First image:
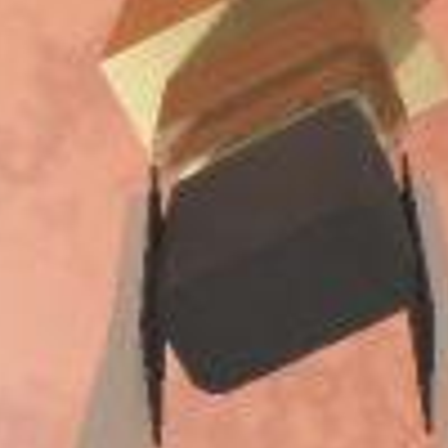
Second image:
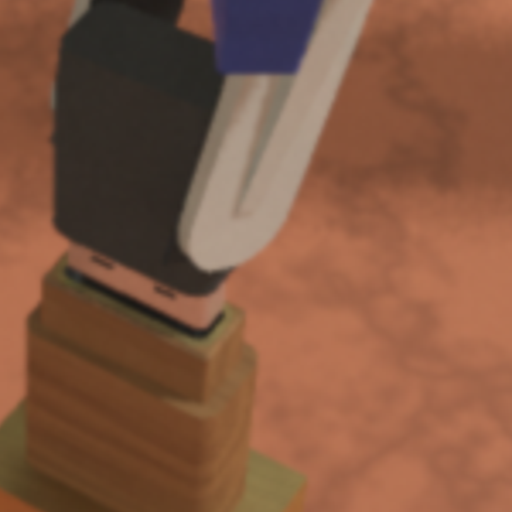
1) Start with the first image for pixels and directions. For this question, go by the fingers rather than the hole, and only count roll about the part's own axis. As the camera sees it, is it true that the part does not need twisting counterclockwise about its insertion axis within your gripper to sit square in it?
Yes
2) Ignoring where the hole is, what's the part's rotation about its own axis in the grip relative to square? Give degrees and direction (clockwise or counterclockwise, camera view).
24° counterclockwise
